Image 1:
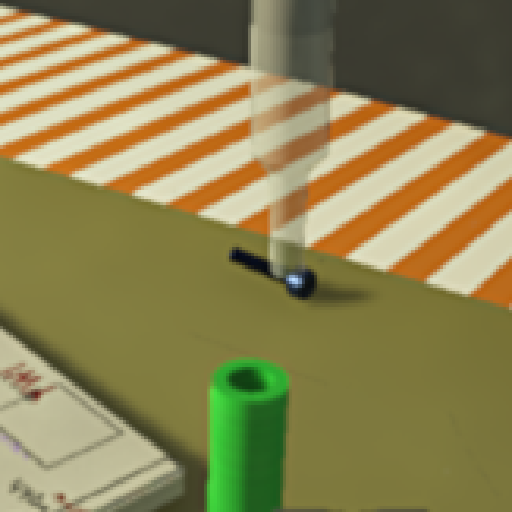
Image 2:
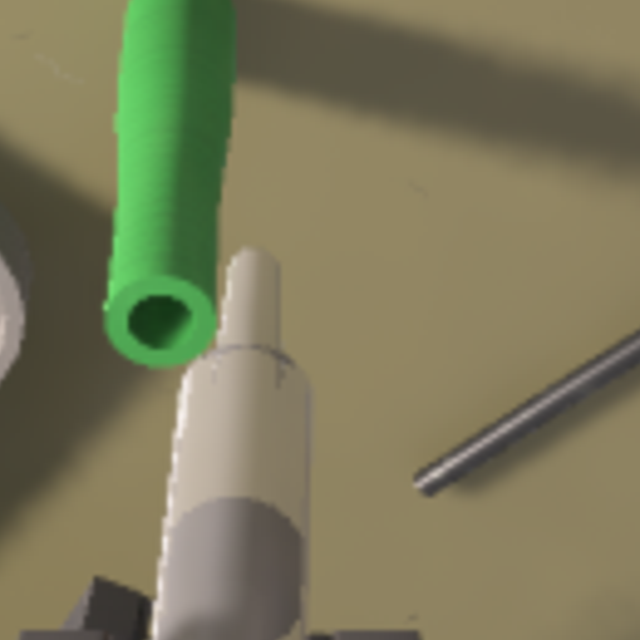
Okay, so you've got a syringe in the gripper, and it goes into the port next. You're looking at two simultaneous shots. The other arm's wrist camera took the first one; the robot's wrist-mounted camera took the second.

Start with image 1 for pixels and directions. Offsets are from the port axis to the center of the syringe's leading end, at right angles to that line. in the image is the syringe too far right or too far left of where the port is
too far right
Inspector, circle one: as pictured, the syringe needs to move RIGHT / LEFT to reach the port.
Left
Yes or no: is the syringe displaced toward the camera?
No
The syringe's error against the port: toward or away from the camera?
Away
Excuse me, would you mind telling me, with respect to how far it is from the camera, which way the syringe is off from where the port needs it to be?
Too far from the camera
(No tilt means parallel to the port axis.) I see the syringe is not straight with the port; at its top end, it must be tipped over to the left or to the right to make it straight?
It must be tipped to the right.
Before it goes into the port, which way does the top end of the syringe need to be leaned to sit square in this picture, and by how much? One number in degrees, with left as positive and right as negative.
-2°
